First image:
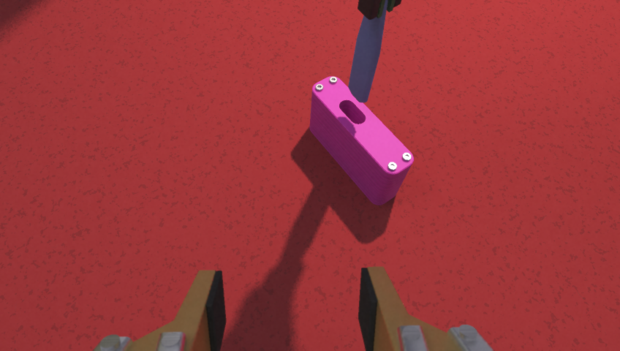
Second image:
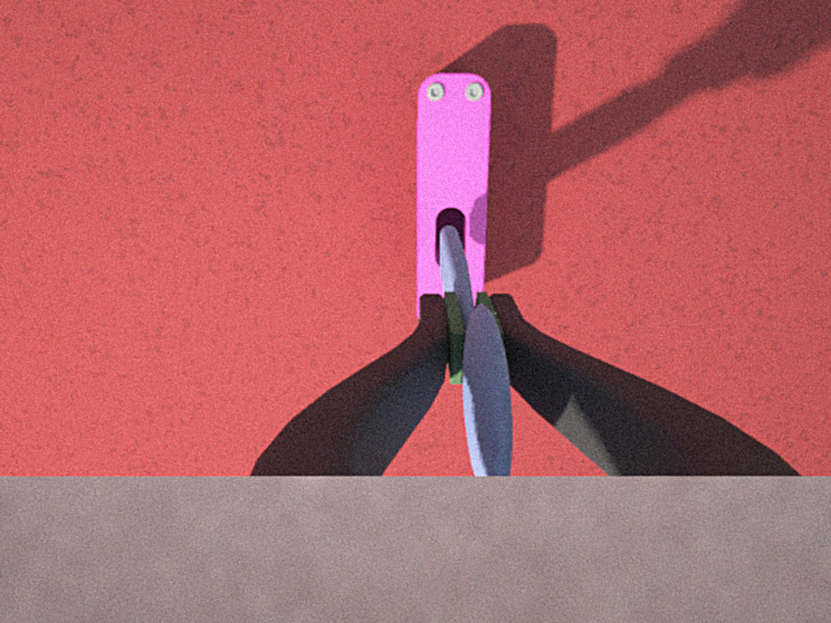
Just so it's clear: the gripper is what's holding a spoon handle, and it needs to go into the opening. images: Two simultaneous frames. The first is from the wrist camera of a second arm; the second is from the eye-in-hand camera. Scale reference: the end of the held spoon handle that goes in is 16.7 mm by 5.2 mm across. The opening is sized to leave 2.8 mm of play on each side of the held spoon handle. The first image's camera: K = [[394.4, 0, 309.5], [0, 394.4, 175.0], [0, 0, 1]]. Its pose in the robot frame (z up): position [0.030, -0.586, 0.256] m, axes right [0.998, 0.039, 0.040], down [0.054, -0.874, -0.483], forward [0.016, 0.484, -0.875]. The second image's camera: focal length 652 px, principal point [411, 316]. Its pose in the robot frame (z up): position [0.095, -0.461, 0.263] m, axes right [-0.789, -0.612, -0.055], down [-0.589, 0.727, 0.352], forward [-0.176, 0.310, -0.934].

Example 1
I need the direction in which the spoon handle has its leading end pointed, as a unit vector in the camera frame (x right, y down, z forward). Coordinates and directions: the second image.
[0.00, -0.31, 0.95]
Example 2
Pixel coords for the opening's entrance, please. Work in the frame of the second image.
[450, 239]
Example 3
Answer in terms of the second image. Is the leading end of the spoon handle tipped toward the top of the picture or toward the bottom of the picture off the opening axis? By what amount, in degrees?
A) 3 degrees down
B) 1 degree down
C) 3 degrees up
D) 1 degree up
A
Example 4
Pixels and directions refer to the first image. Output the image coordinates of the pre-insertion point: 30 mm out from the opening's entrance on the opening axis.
[359, 80]
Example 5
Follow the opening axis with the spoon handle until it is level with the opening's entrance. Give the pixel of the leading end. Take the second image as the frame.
[447, 238]
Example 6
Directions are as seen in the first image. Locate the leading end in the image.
[357, 96]
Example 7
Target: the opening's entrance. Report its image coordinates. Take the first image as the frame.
[352, 111]
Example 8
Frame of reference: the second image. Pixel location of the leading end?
[447, 249]
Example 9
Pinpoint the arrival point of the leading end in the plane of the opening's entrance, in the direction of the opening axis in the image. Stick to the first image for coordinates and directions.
[353, 111]
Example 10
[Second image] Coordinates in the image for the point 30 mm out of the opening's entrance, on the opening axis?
[450, 263]
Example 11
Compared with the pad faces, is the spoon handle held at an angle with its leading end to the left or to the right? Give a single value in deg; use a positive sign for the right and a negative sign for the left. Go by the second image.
0
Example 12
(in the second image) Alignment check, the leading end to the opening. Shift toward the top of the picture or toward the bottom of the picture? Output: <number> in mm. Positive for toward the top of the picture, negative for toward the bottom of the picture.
-0.4
